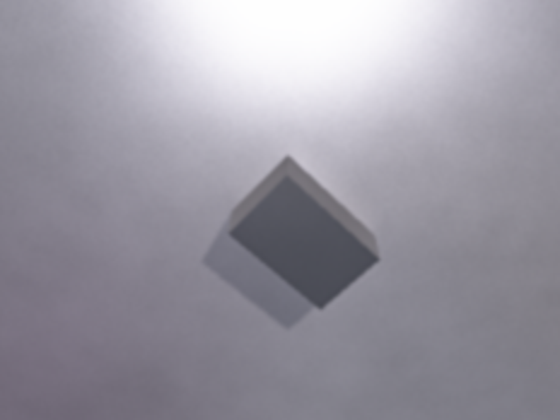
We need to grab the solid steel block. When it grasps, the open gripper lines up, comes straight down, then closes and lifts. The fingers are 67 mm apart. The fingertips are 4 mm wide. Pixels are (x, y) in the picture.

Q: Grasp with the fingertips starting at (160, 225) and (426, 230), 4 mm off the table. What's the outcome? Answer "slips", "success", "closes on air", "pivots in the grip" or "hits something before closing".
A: success
